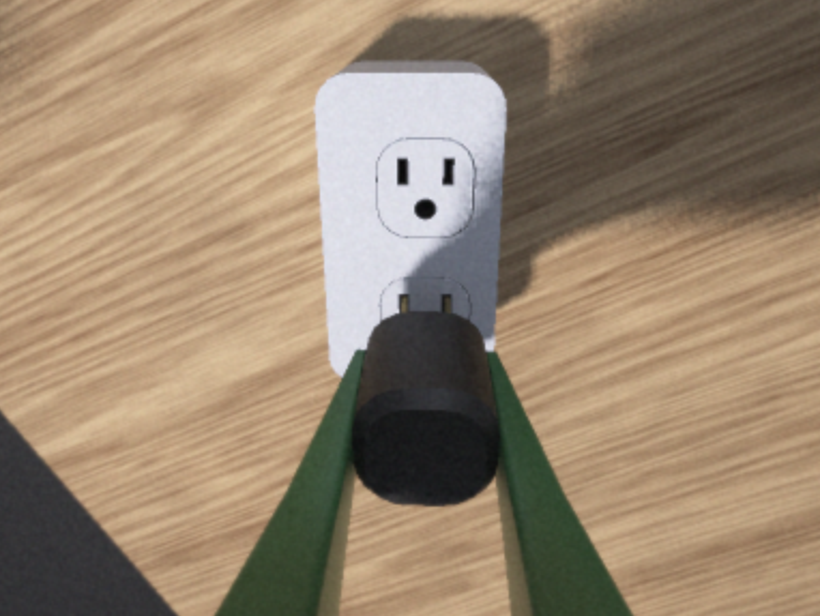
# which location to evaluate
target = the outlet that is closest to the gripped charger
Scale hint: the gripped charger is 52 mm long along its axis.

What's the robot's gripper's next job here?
It's lined up and straight, so slide it straight in.
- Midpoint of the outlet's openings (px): (425, 320)
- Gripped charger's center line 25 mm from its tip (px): (425, 374)
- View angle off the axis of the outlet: 32.6°
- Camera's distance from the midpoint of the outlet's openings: 16.9 cm
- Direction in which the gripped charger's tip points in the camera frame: [0.02, -0.31, 0.95]
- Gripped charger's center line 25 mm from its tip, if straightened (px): (425, 374)
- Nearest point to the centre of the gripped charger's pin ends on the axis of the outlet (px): (425, 320)
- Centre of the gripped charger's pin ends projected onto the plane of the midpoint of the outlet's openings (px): (426, 320)
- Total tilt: 0.0°
